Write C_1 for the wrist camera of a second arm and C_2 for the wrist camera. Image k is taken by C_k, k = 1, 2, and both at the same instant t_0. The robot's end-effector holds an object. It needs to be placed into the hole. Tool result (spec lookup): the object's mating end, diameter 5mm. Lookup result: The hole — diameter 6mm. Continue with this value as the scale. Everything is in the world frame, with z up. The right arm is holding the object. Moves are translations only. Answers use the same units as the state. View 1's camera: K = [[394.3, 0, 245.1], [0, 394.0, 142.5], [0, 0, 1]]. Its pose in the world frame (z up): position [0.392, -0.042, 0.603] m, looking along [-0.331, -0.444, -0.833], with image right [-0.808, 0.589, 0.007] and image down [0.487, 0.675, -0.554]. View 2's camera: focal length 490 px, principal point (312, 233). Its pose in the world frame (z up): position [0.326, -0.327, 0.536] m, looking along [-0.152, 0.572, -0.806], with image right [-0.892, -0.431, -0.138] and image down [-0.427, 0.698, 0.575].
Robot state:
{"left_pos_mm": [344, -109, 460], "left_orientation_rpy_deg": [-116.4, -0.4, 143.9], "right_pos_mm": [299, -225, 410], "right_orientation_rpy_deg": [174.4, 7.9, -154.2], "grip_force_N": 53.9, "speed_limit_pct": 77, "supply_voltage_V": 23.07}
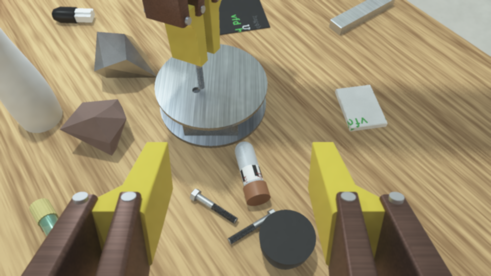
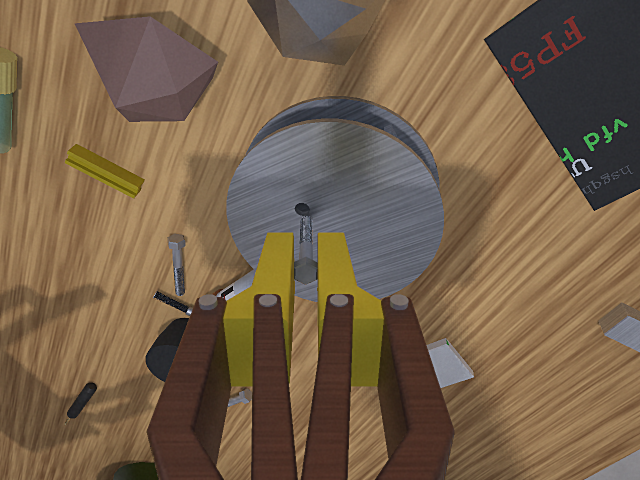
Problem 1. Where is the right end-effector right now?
[299, -225, 410]
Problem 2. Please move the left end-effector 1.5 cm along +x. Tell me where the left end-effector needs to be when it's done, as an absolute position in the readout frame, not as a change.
[359, -109, 460]
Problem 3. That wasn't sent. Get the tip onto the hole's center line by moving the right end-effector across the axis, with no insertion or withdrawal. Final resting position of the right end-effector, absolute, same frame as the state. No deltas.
[303, -227, 410]
